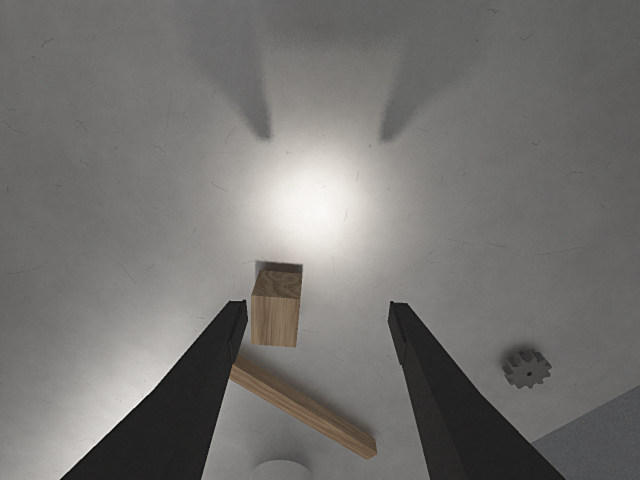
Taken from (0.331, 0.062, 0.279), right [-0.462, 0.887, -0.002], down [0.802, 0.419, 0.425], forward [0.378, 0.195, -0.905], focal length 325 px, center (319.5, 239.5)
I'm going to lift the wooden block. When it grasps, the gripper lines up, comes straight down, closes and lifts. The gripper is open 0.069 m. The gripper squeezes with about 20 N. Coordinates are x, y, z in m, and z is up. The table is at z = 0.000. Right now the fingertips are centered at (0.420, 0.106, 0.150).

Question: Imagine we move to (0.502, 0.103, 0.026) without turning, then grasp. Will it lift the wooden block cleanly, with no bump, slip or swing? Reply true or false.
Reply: true
